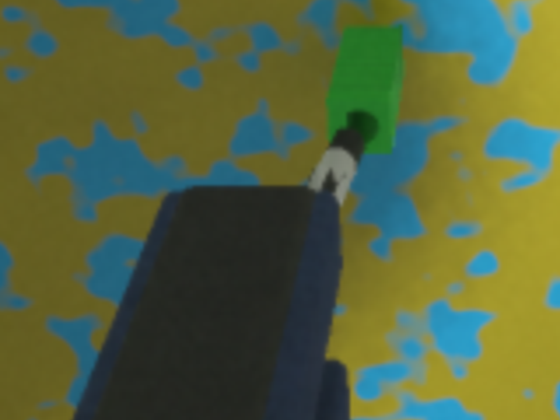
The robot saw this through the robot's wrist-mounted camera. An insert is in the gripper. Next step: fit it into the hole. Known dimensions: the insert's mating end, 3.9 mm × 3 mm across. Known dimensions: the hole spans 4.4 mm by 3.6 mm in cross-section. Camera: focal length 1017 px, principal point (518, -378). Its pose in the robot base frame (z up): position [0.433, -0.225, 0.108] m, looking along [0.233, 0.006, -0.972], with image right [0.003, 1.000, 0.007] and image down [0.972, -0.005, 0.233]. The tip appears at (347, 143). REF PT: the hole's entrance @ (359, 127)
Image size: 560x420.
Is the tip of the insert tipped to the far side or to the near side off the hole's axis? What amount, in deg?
5 deg to the far side
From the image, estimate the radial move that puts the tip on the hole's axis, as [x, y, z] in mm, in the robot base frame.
[1.4, 0.6, 0.0]
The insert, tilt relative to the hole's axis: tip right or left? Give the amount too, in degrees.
9 deg right
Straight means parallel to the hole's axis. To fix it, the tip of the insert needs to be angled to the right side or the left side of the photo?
It needs to be angled to the left side.
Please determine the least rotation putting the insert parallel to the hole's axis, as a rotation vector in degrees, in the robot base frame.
[-8, 7, 0]
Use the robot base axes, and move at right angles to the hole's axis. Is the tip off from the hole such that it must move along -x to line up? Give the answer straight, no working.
No
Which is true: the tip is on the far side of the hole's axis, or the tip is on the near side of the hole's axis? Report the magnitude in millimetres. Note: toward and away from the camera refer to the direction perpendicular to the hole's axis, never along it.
1 mm to the near side
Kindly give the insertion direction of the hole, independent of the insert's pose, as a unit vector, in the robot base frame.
[0.00, 0.00, -1.00]
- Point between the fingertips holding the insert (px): (261, 315)
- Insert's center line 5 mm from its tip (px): (333, 174)
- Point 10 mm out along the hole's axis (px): (344, 199)
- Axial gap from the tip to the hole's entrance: 4 mm
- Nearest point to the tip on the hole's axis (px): (353, 155)
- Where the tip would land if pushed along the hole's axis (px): (353, 116)
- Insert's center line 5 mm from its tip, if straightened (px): (339, 180)
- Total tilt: 10 deg
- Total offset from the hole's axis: 1 mm
